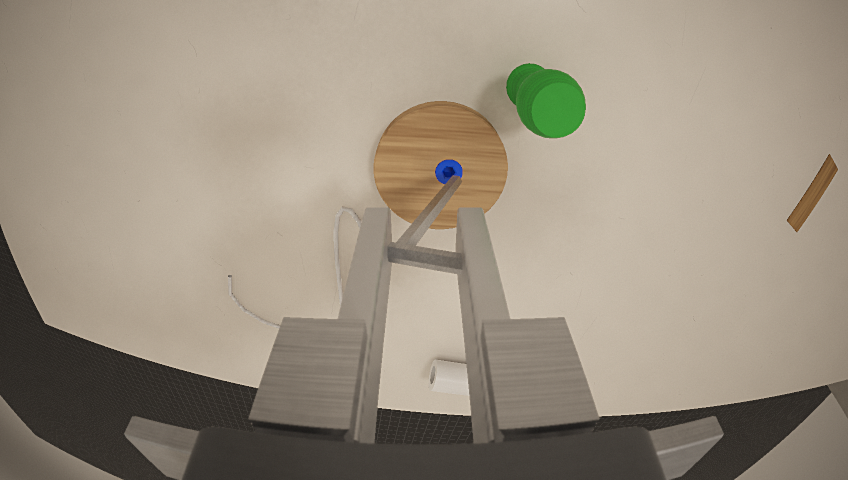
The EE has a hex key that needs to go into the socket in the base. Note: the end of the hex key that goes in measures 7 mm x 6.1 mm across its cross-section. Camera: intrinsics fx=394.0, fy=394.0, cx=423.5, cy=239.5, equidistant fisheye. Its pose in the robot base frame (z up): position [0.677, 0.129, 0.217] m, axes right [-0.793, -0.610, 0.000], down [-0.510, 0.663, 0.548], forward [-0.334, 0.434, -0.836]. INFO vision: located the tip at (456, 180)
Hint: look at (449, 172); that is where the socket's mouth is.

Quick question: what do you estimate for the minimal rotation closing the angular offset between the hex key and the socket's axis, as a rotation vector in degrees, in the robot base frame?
[6, -18, 0]
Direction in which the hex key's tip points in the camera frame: [0.30, -0.43, 0.85]
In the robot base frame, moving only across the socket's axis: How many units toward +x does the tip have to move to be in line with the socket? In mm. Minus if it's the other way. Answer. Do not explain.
1.7
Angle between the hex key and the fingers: 19°
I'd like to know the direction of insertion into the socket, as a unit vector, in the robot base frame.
[0.00, 0.00, -1.00]
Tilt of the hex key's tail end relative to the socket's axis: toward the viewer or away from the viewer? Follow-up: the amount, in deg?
Toward, 10°
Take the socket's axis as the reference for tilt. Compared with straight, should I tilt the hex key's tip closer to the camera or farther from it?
Closer to the camera.
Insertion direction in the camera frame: [0.00, -0.55, 0.84]
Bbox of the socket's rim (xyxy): [442, 167, 455, 178]
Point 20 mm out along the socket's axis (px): (451, 188)
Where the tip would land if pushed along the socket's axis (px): (454, 171)
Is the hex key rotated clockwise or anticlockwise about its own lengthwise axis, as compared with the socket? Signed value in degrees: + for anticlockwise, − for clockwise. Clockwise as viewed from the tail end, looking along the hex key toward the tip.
3
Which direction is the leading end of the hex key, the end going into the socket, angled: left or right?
right
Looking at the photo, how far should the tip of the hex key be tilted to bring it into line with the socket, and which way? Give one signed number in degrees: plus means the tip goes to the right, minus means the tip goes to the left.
-16°
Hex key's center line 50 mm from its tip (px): (428, 215)
